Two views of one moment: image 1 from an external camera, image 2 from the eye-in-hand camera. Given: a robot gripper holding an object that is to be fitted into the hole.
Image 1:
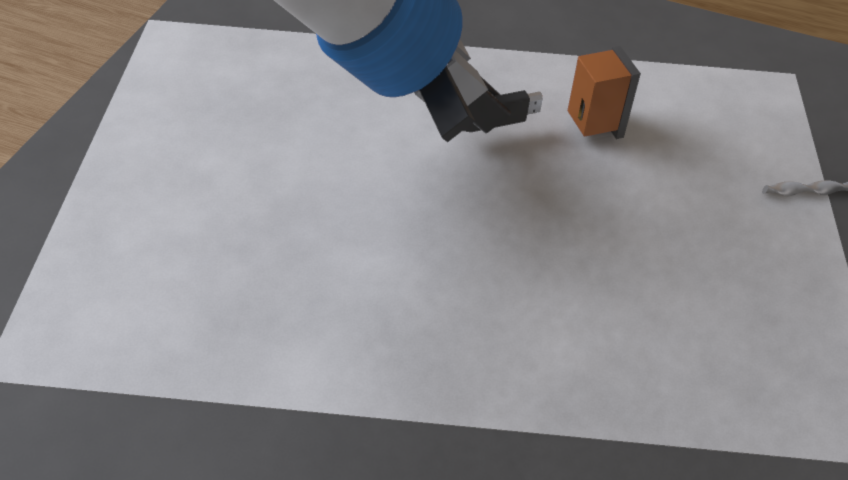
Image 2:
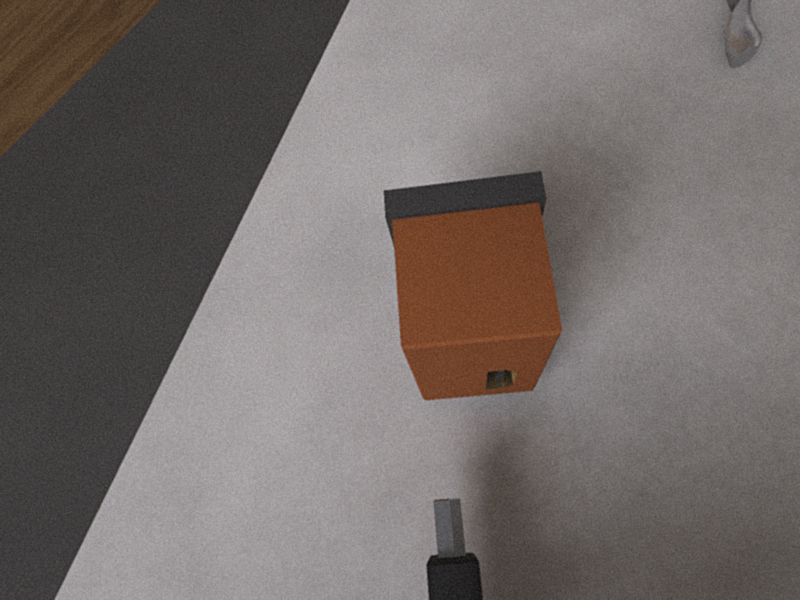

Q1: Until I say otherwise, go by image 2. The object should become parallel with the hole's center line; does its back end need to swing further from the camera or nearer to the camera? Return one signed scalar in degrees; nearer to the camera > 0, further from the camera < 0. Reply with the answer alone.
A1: 0
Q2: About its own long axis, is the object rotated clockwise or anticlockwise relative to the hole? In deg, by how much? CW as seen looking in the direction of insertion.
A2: Clockwise, 2°
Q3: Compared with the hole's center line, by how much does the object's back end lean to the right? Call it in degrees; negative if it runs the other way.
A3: 0
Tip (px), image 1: (540, 103)
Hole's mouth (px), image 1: (581, 110)
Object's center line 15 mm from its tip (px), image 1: (515, 107)
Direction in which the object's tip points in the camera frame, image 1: [0.95, -0.21, 0.24]
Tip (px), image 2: (446, 500)
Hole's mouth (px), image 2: (500, 379)
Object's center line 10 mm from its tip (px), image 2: (452, 562)
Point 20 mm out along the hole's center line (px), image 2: (515, 492)
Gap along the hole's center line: 20 mm
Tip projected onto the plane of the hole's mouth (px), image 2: (436, 385)
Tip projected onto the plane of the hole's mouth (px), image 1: (573, 96)
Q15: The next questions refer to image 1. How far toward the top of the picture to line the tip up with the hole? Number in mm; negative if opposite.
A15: -9
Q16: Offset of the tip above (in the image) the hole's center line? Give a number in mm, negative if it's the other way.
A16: 9
